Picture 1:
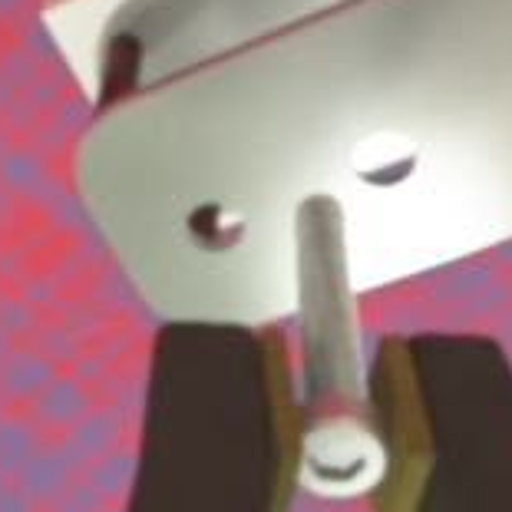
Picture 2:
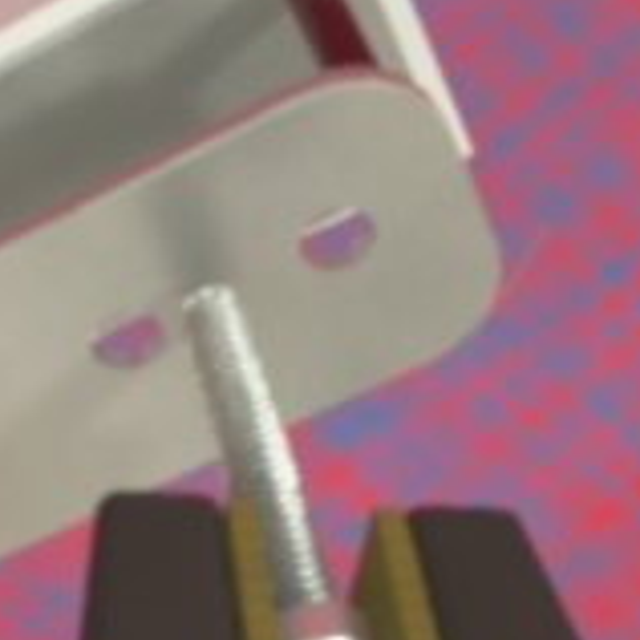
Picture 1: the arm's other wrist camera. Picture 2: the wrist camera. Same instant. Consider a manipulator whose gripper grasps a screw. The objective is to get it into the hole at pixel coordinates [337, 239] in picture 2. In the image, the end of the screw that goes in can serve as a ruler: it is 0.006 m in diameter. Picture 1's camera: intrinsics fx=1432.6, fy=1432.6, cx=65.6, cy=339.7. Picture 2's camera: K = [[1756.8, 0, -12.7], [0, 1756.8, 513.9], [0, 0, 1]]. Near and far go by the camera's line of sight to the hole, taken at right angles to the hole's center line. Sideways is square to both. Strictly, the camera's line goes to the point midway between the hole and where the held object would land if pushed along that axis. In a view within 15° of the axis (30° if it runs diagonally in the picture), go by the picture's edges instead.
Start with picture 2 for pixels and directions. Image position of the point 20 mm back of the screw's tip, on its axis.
(258, 470)

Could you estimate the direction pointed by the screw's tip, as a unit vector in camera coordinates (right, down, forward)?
[-0.10, -0.73, 0.68]

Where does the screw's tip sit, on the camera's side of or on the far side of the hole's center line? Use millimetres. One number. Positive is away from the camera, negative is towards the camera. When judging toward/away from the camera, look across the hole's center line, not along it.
0.0

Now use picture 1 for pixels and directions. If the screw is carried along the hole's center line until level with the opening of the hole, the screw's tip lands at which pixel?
(319, 199)

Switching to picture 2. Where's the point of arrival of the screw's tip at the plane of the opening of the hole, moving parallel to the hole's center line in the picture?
(204, 290)

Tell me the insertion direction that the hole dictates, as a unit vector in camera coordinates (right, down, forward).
[-0.10, -0.70, 0.71]

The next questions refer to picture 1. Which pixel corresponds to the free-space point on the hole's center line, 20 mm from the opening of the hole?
(209, 334)

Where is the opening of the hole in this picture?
(214, 227)

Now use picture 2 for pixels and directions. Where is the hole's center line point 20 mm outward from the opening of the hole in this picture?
(397, 385)

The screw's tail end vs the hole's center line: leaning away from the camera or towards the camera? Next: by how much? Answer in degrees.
2° away

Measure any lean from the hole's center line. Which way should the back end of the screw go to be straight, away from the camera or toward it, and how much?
Toward the camera, 2 degrees.

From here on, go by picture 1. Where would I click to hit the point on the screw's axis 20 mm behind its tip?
(327, 318)

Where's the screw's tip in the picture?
(319, 214)

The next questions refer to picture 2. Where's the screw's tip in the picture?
(211, 311)

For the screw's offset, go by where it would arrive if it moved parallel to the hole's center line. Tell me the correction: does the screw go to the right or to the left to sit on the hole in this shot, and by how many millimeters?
To the right, 12.5 millimeters

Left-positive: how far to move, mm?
-12.5 mm
